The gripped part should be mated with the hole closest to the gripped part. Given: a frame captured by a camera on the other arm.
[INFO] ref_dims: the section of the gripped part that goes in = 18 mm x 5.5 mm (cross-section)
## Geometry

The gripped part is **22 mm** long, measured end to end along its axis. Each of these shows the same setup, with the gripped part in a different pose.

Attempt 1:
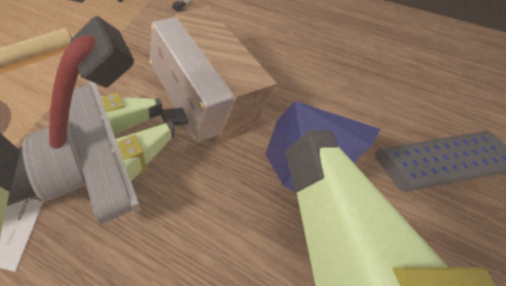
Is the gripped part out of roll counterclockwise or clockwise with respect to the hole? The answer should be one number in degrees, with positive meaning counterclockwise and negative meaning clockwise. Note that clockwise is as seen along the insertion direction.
10.1
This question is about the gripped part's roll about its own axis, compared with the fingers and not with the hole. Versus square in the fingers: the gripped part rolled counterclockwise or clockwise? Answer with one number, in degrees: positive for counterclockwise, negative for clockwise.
9.6
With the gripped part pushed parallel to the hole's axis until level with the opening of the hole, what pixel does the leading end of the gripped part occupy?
(194, 112)

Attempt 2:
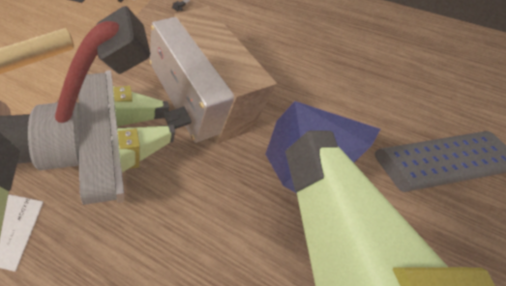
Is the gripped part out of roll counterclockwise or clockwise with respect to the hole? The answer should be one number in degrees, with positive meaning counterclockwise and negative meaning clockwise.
0.0
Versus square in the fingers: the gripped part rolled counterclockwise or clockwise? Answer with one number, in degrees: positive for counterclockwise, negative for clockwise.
-1.3
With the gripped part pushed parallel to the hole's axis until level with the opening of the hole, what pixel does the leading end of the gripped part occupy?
(192, 113)
